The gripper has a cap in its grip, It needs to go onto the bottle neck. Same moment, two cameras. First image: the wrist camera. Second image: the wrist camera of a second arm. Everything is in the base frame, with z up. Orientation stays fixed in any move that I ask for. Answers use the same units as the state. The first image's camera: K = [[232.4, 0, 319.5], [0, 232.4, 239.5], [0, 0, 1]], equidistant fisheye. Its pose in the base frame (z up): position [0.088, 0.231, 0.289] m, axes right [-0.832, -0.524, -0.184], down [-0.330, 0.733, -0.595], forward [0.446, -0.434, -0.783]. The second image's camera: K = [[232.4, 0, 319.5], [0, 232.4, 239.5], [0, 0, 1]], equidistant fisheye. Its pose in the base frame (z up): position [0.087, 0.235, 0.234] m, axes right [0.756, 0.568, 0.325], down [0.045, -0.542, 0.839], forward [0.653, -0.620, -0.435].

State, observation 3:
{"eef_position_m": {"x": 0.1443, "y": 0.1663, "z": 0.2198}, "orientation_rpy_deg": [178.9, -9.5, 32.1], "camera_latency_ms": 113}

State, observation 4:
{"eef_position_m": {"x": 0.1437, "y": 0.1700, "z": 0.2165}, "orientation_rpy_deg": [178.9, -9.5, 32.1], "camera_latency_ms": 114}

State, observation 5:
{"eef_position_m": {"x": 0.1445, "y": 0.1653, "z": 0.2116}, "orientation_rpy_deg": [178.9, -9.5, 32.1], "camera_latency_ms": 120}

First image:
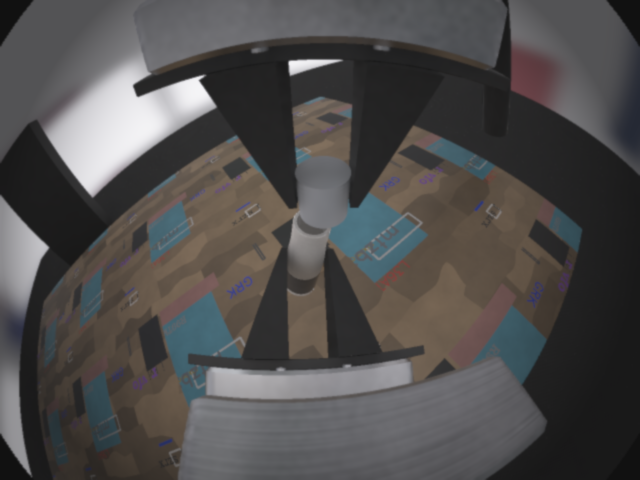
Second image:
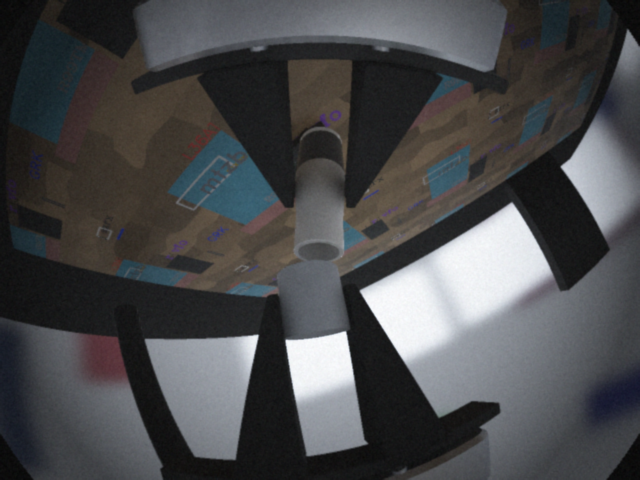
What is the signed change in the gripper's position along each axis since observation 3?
{"x": 0.0002, "y": -0.0010, "z": -0.0082}
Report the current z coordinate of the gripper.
0.2116
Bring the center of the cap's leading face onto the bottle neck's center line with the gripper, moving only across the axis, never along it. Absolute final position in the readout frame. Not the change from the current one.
{"x": 0.1474, "y": 0.1686, "z": 0.2131}
